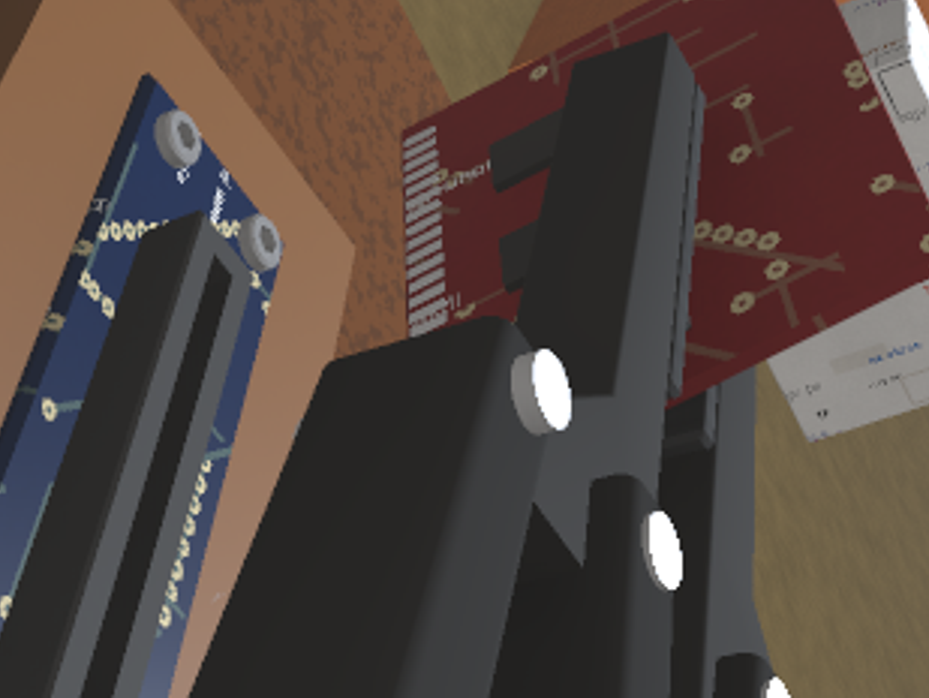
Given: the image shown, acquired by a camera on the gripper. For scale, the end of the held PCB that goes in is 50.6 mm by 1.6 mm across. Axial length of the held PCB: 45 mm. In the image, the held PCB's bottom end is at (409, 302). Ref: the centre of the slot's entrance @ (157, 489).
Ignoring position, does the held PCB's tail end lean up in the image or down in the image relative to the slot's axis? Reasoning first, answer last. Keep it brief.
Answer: Leading end at (409, 302)
30 mm back along its center line: (710, 148)
If it were straight, that would be at (718, 189)
The difference has a component of 42.9 px up in the image
At about 12.04 px/mm, that's 42.9 / 12.04 = 3.6 mm
Its tail end leans asin(3.6 / 30) = 7° that way, so its leading end points down in the image
Answer: Up
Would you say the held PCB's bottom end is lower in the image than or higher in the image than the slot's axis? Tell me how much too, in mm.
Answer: Higher, 7.5 mm
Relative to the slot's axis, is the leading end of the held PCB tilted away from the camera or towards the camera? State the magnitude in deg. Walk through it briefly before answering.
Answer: If it were straight, the held PCB would be seen about 65° from end-on
It's seen about 72° from end-on
Its tail end leans 72 - 65 = 7° away from the camera, so its leading end points towards the camera
Answer: Towards, 7 degrees
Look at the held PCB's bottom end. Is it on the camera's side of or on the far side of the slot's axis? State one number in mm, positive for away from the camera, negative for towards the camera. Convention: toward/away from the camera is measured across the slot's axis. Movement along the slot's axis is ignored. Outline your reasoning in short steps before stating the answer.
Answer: Leading end at (409, 302), slot at (157, 489)
Gap along the axis ≈ 20.5 mm
Pushed straight in, it lands at (214, 374)
Its miss has a component of 85.7 px away from the camera
Scale that way ≈ 6.48 px/mm
Offset = 85.7 / 6.48 = 13.2 mm
Answer: 13.2
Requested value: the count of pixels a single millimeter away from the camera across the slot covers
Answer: 7.1
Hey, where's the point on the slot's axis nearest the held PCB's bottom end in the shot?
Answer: (369, 415)
